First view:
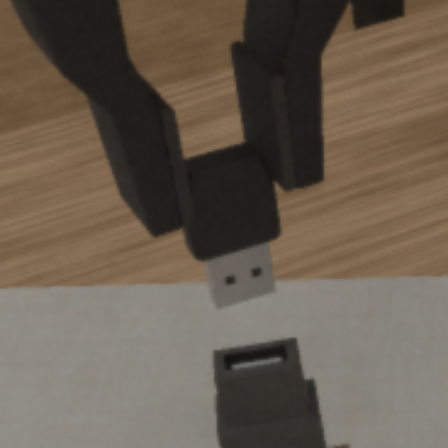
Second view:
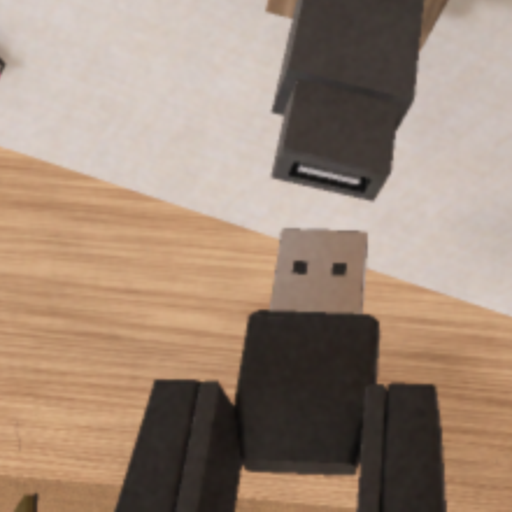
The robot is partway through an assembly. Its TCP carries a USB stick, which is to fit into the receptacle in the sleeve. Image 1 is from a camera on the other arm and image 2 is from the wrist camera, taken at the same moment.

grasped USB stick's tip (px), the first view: x=243, y=295
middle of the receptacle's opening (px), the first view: x=255, y=357
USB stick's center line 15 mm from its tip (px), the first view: x=231, y=227
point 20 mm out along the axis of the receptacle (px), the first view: x=236, y=272
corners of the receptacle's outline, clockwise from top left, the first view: x=224, y=354, x=285, y=344, x=287, y=360, x=225, y=370
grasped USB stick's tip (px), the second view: x=325, y=236
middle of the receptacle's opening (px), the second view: x=329, y=177
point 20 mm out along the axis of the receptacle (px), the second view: x=308, y=306
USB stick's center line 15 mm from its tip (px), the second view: x=312, y=345
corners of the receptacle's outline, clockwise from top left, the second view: x=294, y=160, x=372, y=179, x=364, y=193, x=287, y=175
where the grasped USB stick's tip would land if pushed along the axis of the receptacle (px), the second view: x=336, y=163
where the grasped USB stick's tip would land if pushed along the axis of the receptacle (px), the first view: x=254, y=343
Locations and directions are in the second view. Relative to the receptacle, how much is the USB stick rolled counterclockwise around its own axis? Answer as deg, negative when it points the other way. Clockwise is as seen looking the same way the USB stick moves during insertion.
17
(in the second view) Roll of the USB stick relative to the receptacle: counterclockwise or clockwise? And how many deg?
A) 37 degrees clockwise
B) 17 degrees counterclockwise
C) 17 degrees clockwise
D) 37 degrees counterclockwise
B
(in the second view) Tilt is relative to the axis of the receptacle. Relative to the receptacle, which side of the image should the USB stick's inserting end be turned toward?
Right
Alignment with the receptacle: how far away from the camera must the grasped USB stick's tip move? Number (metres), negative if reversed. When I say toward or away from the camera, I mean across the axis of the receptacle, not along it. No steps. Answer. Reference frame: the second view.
0.0045
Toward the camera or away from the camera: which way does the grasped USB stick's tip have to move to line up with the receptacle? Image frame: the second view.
away
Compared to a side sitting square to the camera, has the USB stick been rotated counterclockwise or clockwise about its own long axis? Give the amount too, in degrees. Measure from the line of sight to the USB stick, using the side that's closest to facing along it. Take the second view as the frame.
7 degrees counterclockwise
